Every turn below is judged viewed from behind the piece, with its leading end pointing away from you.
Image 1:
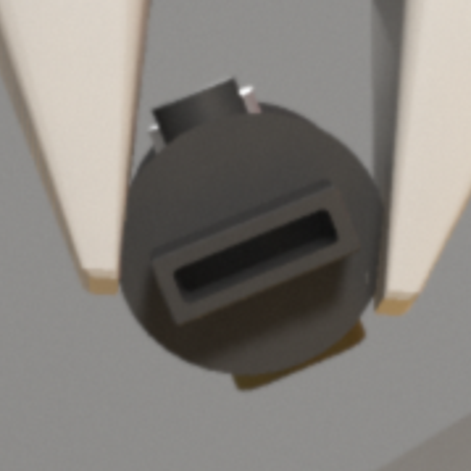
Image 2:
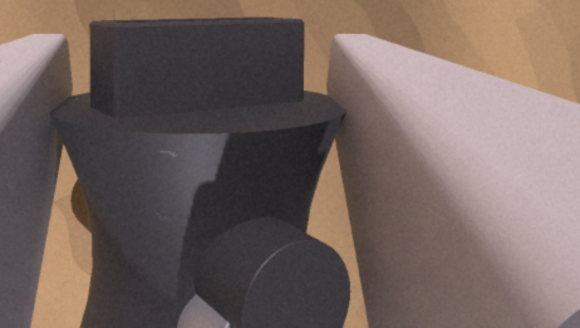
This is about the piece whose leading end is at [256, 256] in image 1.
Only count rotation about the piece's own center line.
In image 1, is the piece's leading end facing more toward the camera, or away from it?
toward
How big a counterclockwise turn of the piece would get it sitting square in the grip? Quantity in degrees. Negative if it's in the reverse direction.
27
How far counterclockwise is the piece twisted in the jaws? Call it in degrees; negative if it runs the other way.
-27
